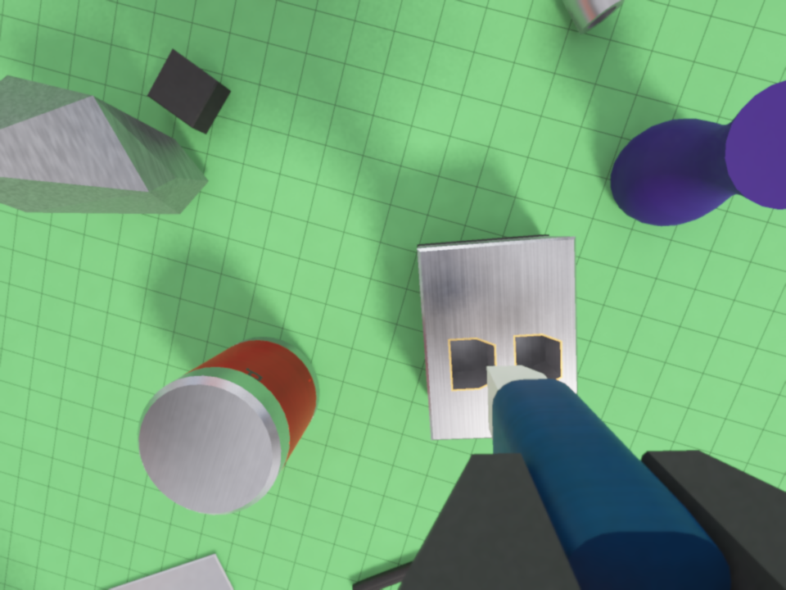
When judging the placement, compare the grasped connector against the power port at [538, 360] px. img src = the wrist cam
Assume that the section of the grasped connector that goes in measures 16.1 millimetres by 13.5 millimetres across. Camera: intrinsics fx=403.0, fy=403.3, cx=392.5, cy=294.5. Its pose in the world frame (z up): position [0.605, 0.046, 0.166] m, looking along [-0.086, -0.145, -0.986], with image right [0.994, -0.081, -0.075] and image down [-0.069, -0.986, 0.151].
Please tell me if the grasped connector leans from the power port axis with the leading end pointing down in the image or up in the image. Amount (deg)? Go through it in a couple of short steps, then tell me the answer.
Leading end at [515, 396]
50 mm back along its center line: [605, 557]
If it were straight, that would be at [605, 557]
The difference has a component of 0.0 px down in the image
At about 7.21 px/mm, that's 0.0 / 7.21 = 0.0 mm
Its tail end leans asin(0.0 / 50) = 0° that way
Final answer: 0°

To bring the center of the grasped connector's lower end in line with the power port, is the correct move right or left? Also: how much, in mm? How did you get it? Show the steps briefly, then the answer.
Leading end at [515, 396], power port at [538, 360]
Gap along the axis ≈ 30.5 mm
Pushed straight in, it lands at [493, 358]
Its miss has a component of 44.4 px left
Scale that way ≈ 3.19 px/mm
Offset = 44.4 / 3.19 = 13.9 mm
Final answer: Right, 13.9 mm

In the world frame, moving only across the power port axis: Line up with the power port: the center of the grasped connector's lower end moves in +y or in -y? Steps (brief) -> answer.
Move right ≈ 13.9 mm, along [1.00, -0.08, 0.00]
Move down in the image ≈ 0.4 mm, along [-0.08, -1.00, 0.00]
y: 13.9 × -0.08 + 0.4 × -1.0 = -1.5 mm
Final answer: -y

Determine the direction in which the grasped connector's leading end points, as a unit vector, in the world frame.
[0.00, 0.00, -1.00]

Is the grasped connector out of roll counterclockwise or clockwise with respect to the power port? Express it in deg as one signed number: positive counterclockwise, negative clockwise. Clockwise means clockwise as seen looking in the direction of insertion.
-1

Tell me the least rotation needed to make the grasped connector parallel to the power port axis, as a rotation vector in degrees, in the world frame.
[0, 0, 0]

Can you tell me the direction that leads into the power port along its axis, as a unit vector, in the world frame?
[0.00, 0.00, -1.00]

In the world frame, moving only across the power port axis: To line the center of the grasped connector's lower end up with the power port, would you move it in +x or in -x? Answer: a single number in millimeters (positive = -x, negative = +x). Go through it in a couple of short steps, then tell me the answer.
Move right ≈ 13.9 mm, along [1.00, -0.08, 0.00]
Move down in the image ≈ 0.4 mm, along [-0.08, -1.00, 0.00]
x: 13.9 × 1.0 + 0.4 × -0.08 = 13.9 mm
Final answer: -13.9
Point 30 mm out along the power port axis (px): [572, 398]
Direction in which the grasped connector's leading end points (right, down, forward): [0.07, -0.15, 0.99]
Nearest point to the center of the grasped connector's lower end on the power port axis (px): [573, 399]
